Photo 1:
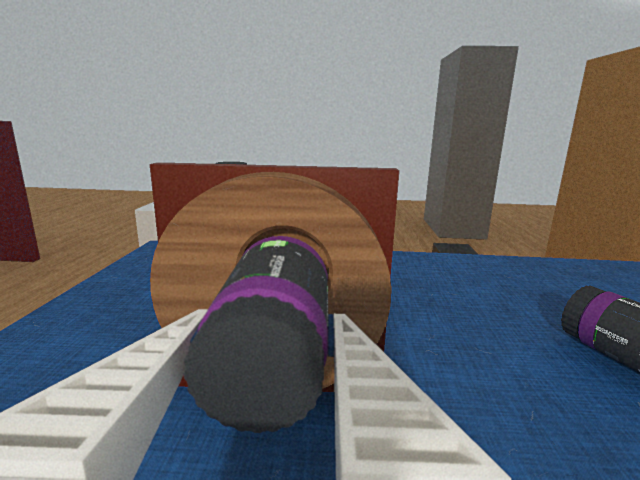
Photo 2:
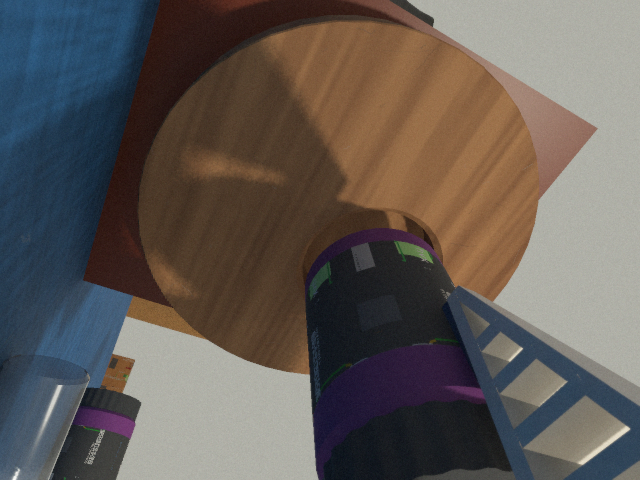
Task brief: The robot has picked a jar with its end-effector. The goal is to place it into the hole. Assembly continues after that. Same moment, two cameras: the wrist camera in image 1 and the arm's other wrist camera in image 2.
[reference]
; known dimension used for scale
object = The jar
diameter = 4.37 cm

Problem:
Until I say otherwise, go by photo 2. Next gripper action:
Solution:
It's lined up and straight, so slide it straight in.
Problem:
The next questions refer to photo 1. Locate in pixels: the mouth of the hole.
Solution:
[284, 272]
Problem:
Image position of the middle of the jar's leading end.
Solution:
[282, 278]
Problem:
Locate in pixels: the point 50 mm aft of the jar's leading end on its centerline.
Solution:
[265, 336]
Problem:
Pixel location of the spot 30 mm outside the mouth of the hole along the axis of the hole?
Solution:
[275, 300]
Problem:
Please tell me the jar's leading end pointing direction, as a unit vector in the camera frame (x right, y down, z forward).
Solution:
[0.03, -0.29, 0.96]
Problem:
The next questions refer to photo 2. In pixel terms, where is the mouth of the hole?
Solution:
[370, 273]
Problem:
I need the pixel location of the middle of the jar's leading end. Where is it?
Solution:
[373, 284]
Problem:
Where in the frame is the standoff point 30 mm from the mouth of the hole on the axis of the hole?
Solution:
[389, 338]
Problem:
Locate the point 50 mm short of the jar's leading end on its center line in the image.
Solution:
[414, 425]
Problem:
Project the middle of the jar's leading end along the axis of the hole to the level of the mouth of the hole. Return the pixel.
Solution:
[369, 272]
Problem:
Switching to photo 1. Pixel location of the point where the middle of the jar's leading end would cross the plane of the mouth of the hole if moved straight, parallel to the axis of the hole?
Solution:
[283, 272]
